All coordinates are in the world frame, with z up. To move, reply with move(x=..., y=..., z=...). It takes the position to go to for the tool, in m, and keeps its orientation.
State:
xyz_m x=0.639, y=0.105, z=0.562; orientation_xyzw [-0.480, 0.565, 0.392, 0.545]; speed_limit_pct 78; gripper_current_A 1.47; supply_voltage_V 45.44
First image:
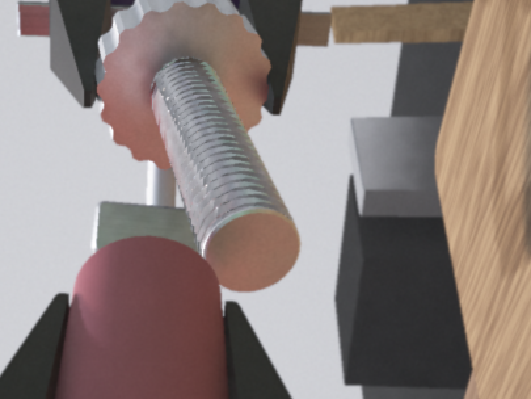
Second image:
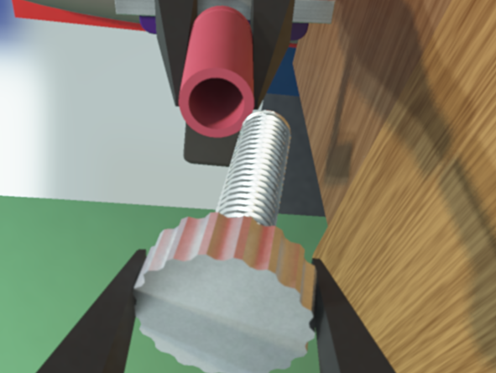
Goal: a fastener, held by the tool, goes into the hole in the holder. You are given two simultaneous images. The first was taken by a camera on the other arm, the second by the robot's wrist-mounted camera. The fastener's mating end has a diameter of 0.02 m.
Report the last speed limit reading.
78%
